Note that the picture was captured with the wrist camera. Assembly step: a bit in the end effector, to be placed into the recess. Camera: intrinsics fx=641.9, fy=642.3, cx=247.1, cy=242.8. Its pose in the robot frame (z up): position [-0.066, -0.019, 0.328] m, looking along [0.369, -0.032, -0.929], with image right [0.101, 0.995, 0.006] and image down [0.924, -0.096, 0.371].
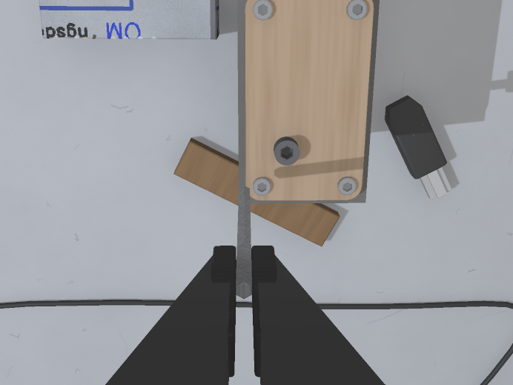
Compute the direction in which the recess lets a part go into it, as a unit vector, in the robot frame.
[0.00, 0.00, -1.00]
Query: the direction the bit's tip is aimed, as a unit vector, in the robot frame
[0.00, 0.00, -1.00]
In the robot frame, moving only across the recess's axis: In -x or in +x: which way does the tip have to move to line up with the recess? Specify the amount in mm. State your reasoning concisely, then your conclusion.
Move right ≈ 15.3 mm, along [-0.03, 1.00, 0.00]
Move away from the camera ≈ -7.9 mm, along [1.00, 0.03, 0.00]
x: 15.3 × -0.03 + -7.9 × 1.0 = -8.4 mm
So: -x, 8.4 mm
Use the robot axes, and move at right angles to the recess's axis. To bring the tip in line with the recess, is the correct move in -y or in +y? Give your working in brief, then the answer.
Move right ≈ 15.3 mm, along [-0.03, 1.00, 0.00]
Move away from the camera ≈ -7.9 mm, along [1.00, 0.03, 0.00]
y: 15.3 × 1.0 + -7.9 × 0.03 = 15.1 mm
So: +y
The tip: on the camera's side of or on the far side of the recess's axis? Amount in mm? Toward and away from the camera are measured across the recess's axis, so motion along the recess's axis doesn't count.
far side, 7.9 mm
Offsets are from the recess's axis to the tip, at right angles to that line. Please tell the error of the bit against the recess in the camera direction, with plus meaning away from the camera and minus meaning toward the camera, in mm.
+7.9 mm
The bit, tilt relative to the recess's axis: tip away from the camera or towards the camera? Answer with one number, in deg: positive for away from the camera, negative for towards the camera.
0
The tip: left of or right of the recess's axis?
left
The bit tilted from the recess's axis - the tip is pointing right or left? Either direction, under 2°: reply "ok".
ok
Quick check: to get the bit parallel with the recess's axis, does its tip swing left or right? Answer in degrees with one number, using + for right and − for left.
0
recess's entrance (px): x=287, y=153
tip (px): x=244, y=191
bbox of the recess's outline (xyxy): [281, 146, 292, 159]
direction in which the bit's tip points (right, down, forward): [0.00, -0.37, 0.93]
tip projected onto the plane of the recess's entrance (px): x=244, y=181
